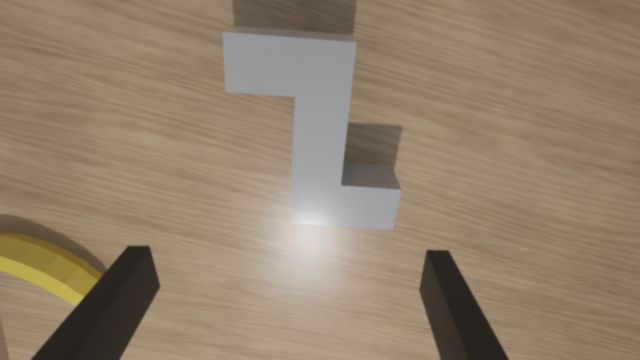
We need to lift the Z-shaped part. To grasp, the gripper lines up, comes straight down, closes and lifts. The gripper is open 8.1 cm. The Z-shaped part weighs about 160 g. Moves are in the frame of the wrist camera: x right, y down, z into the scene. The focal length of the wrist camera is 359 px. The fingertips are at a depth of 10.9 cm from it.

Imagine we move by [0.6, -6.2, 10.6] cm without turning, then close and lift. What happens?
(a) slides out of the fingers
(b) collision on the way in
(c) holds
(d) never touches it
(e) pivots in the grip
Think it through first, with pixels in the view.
Open fingertips: [246, 121] and [381, 123]
Their height above the table: 1.3 cm
Way in: clear.
The fingers overlap it by 2.0 cm from their tips.
Width at the pads: 2.9 cm
Once gripped, the pads press on it head-on.
Weight: about 160 g
Center of mass: [319, 133], 0.6 cm horizontally from the middle of where it's gripped
The pads can hold that.
Answer: c
